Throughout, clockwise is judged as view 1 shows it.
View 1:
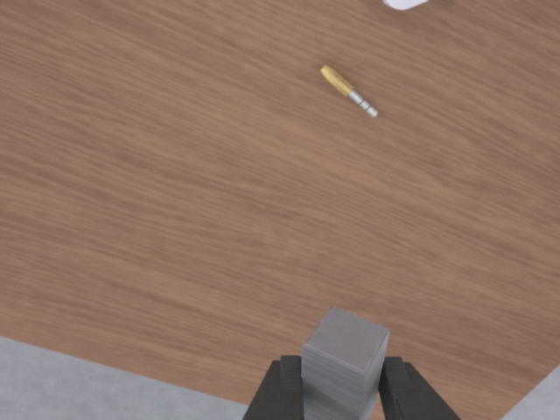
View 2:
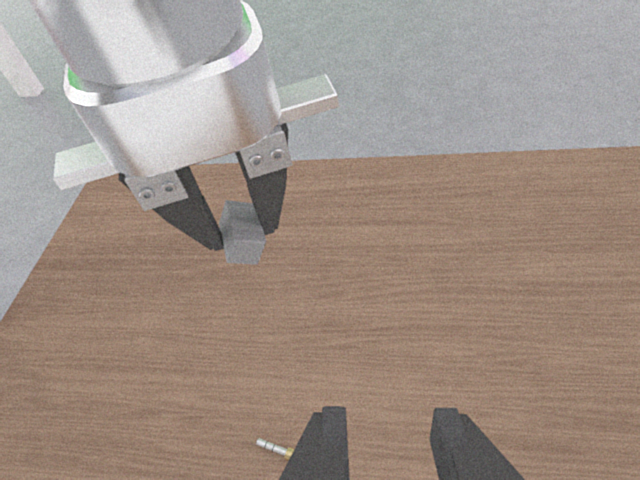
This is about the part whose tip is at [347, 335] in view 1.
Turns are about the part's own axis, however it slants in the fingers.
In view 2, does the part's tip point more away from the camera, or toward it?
toward
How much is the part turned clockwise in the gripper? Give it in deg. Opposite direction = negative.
31
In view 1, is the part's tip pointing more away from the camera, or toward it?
toward
